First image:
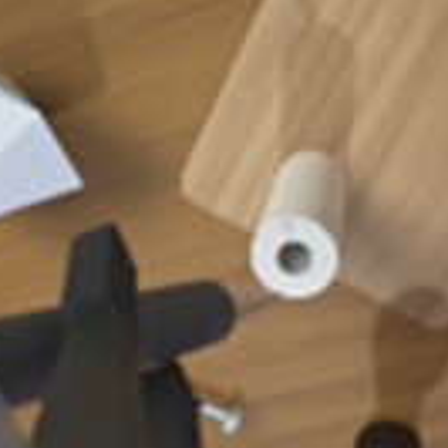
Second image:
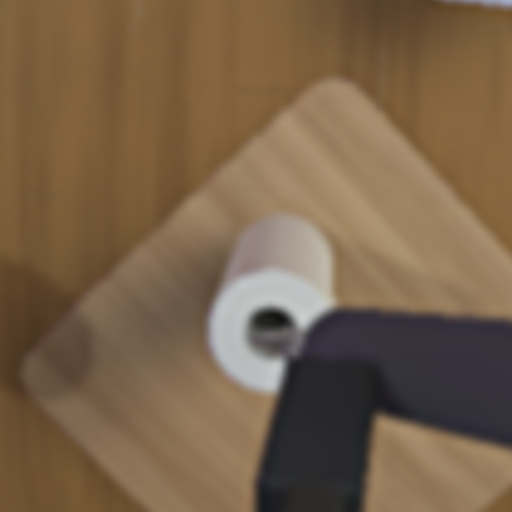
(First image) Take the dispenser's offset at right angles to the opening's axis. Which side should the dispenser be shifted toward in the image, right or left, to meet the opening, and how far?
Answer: Right, 1.2 mm
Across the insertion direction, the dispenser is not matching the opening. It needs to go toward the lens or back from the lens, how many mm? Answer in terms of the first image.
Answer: Toward the lens, 3.0 mm.
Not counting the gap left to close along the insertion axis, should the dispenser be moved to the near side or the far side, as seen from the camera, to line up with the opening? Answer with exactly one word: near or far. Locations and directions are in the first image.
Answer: near
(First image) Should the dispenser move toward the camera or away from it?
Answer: toward
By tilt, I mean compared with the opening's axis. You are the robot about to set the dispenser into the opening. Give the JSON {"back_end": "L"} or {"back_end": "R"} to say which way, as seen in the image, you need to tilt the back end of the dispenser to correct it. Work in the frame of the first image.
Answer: {"back_end": "R"}
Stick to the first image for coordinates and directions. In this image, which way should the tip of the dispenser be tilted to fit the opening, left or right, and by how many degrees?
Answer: Left, 22 degrees
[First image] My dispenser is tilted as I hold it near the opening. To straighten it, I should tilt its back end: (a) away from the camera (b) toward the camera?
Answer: a
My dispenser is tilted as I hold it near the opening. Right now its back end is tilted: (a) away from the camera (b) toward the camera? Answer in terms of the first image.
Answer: b
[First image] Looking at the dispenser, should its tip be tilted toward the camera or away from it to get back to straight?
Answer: toward
